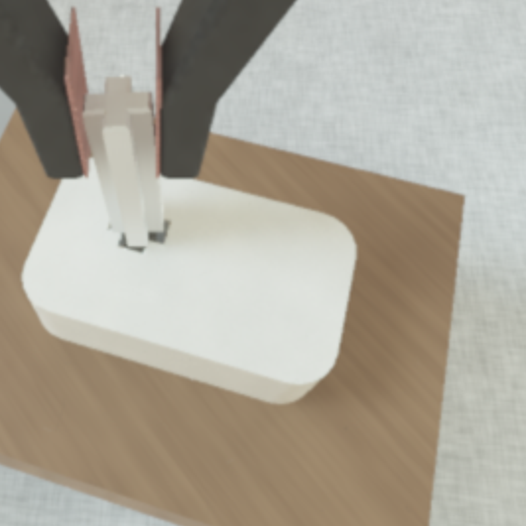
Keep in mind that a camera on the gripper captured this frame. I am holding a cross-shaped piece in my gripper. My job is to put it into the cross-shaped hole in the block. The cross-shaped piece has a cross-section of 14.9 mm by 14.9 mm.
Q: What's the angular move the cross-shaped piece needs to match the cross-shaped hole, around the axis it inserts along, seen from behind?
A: 17 degrees clockwise
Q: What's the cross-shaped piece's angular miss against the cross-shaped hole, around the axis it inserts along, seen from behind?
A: 17 degrees counterclockwise
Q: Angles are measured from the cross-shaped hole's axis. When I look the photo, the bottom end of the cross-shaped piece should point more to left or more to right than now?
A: left
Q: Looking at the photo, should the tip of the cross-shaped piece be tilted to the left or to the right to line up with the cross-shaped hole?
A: To the left.
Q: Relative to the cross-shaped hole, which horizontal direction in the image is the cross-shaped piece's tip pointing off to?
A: Right
